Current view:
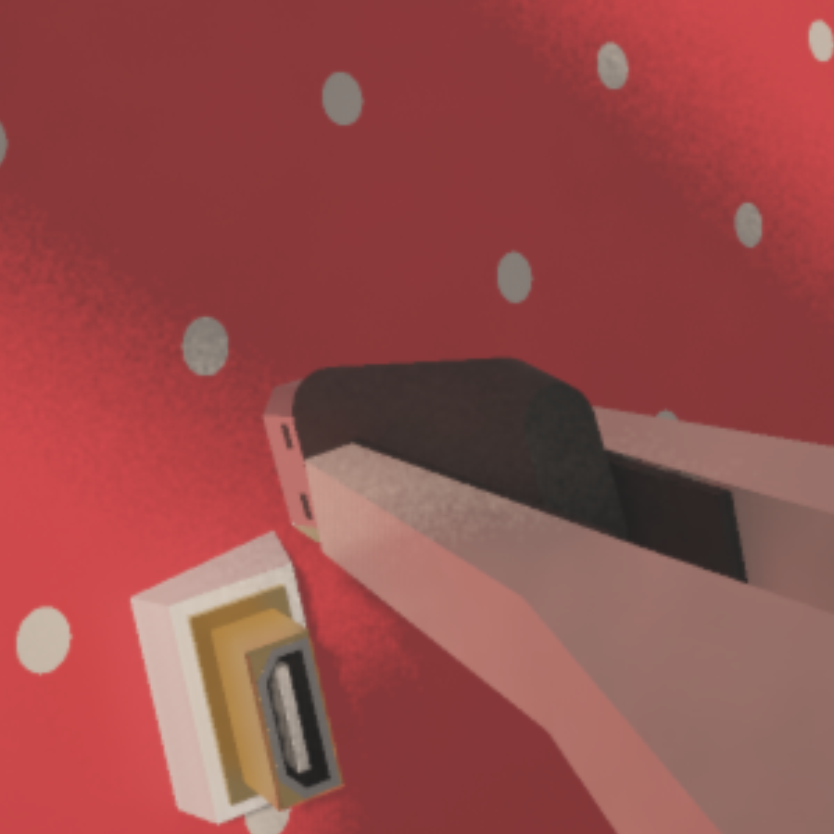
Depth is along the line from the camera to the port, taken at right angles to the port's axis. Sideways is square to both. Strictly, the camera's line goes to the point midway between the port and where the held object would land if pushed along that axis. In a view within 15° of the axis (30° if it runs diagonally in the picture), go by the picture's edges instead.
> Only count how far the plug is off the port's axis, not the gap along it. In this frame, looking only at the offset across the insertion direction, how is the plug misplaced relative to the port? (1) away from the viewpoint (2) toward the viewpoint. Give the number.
2
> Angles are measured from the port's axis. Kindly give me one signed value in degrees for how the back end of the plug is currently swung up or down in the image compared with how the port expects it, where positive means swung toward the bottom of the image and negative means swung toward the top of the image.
-7°
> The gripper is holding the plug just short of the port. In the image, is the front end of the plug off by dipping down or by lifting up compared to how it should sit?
down
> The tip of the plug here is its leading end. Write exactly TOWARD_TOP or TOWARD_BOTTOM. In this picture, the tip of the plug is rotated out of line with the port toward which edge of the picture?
TOWARD_BOTTOM
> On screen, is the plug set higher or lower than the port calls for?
higher
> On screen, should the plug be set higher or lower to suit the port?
lower
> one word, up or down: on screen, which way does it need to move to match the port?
down
